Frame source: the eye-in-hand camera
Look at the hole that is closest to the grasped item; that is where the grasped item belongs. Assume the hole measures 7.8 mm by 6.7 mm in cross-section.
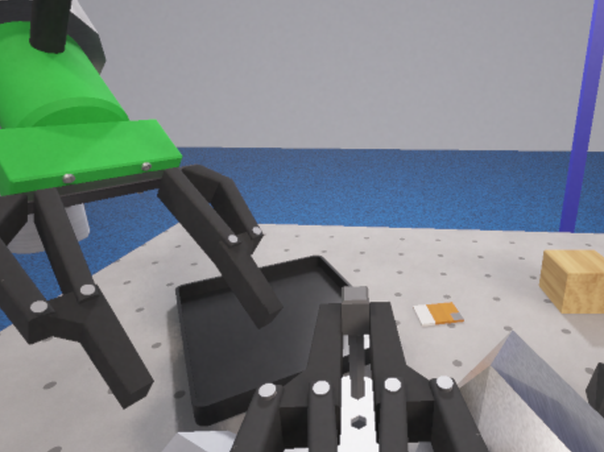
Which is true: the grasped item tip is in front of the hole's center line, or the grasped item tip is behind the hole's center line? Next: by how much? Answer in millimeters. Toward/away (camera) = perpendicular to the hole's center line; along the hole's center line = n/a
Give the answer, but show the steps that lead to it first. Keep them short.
Tip at [357, 393], hole at [358, 421]
Gap along the axis ≈ 15.8 mm
Pushed straight in, it lands at [358, 422]
Its miss has a component of 0.2 px toward the viewer
Scale that way ≈ 1.86 px/mm
Offset = 0.2 / 1.86 = 0.1 mm
Answer: 0.1 mm in front
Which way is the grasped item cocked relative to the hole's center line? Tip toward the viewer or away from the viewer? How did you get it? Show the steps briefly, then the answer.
If it were straight, the grasped item would be seen about 47° from end-on
It's seen about 40° from end-on
Its upper end leans 47 - 40 = 7° toward the viewer, so its tip points away from the viewer
Answer: away
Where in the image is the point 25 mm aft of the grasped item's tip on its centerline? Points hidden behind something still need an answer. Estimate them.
[356, 350]
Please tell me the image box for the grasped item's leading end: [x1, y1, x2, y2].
[350, 386, 365, 400]
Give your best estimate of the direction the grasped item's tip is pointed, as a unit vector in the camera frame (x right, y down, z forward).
[0.00, 0.90, 0.43]
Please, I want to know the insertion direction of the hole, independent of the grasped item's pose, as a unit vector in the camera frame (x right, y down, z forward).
[0.00, 0.95, 0.31]
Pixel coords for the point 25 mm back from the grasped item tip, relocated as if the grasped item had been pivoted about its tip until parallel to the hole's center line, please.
[356, 344]
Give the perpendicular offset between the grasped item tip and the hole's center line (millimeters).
0.2
